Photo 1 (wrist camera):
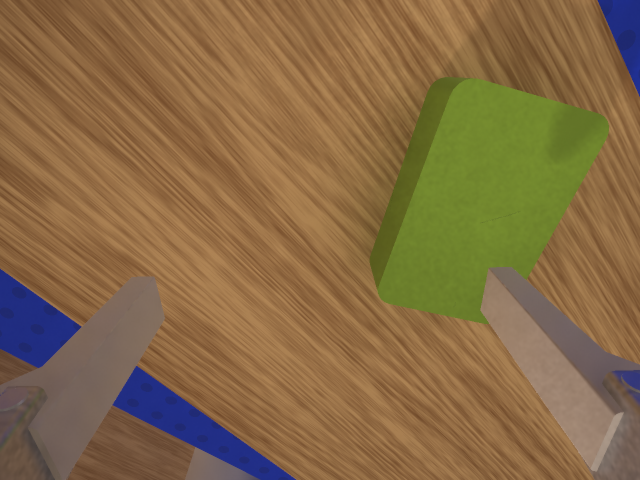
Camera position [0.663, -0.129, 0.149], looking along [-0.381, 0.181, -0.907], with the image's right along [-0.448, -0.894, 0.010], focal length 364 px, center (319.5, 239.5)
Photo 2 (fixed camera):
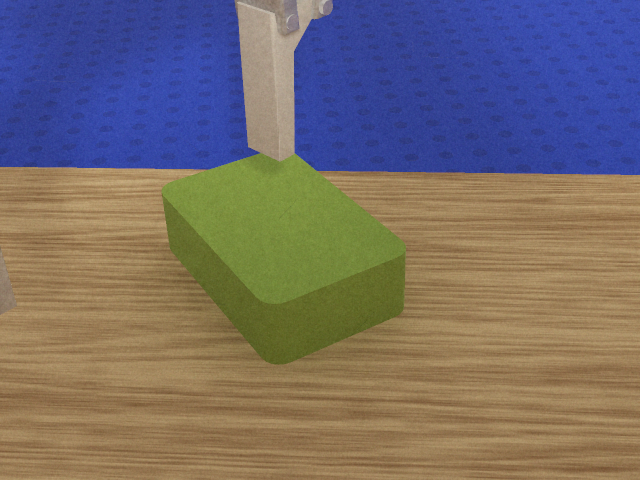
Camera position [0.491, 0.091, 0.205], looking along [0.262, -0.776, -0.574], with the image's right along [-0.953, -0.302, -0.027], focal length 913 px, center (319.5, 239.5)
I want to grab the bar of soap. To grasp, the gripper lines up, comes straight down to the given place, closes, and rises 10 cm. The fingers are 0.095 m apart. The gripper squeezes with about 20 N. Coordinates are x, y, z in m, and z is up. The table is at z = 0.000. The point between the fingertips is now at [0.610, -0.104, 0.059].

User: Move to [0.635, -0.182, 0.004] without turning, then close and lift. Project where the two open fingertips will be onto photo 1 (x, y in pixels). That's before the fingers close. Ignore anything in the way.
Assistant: [351, 79] and [611, 72]

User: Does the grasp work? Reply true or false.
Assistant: false
